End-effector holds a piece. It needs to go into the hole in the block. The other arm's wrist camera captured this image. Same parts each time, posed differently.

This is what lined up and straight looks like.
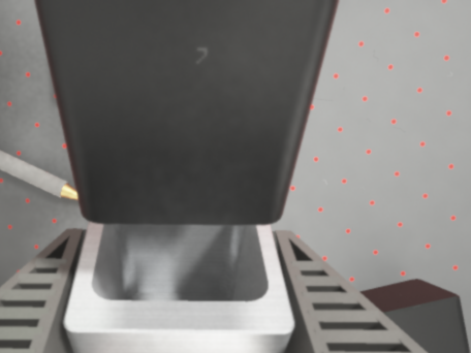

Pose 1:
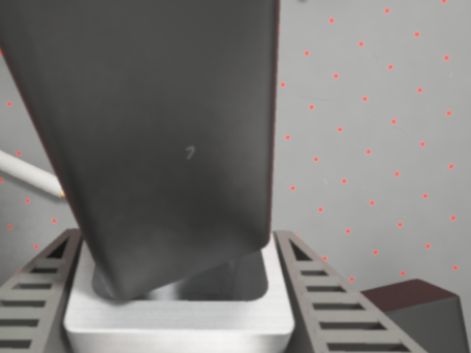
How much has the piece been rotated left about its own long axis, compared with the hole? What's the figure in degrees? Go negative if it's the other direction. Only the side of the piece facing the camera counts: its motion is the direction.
-20.2
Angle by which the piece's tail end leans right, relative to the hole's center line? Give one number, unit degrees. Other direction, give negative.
-8.7
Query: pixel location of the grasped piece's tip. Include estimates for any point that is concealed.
(169, 223)
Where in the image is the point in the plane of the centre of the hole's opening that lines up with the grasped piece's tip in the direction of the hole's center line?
(169, 236)
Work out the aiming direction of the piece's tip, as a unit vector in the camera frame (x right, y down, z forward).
[0.15, 0.69, 0.71]

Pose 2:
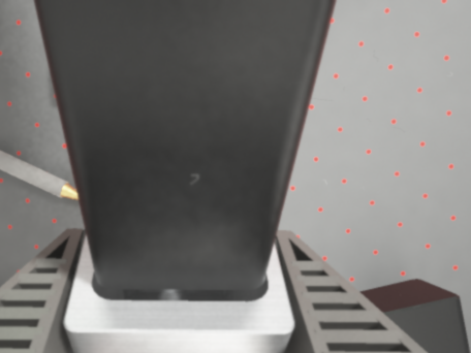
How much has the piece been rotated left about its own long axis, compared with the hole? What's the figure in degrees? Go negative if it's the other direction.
0.0
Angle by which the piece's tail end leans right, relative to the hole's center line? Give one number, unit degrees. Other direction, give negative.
-0.2
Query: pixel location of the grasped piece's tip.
(180, 233)
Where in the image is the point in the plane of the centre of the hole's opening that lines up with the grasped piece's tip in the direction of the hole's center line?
(180, 236)
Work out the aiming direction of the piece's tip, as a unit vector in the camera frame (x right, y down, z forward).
[0.00, 0.71, 0.71]

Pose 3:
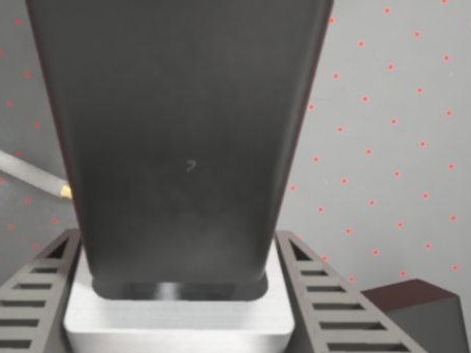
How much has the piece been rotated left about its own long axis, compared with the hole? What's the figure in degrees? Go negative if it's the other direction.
0.0
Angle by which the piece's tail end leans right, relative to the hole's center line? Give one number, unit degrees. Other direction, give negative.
0.0
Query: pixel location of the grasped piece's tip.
(177, 225)
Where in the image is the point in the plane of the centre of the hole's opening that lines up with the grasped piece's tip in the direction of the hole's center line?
(176, 238)
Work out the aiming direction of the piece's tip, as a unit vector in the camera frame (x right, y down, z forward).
[0.00, 0.70, 0.71]

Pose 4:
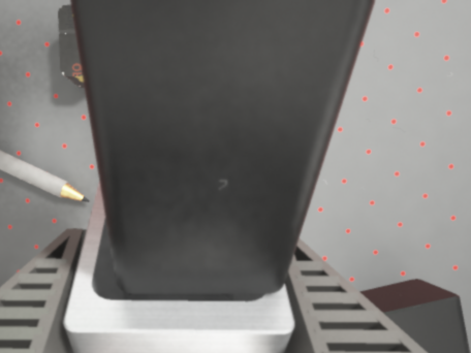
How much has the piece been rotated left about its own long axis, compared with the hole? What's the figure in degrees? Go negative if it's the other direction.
-0.7
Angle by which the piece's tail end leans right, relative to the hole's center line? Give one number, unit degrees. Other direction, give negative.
0.0
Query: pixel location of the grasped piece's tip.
(197, 237)
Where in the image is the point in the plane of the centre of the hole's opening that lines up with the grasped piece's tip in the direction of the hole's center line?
(197, 237)
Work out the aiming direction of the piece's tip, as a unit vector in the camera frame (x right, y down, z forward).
[-0.01, 0.71, 0.71]

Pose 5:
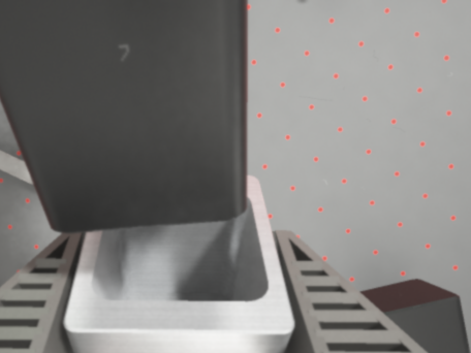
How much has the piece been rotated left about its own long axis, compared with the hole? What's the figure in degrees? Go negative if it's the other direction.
0.4
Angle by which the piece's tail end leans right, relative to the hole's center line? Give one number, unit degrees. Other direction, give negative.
-6.7
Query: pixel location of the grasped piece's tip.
(152, 180)
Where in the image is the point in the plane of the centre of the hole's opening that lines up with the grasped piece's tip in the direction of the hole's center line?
(155, 237)
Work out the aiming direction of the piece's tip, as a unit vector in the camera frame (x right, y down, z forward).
[0.11, 0.77, 0.62]

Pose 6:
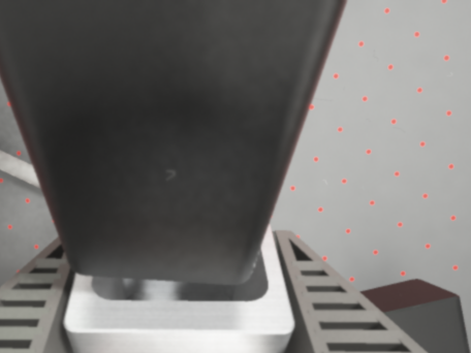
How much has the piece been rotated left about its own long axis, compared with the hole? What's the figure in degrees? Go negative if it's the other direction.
2.8
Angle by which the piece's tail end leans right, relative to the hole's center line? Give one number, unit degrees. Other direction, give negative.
1.0
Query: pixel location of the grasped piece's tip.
(165, 212)
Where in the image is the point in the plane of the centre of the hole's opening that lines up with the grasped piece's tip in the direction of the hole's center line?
(166, 244)
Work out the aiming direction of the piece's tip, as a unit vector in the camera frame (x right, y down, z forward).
[-0.02, 0.58, 0.81]

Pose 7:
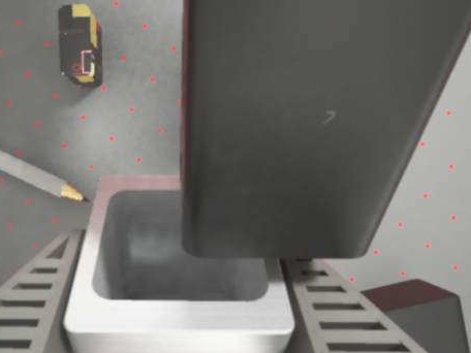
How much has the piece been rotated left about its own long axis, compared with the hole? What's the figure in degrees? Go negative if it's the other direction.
-0.6
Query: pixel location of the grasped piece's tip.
(261, 205)
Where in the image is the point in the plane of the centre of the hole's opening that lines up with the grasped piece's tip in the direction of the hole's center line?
(254, 238)
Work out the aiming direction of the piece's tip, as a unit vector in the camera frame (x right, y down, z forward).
[-0.01, 0.74, 0.67]
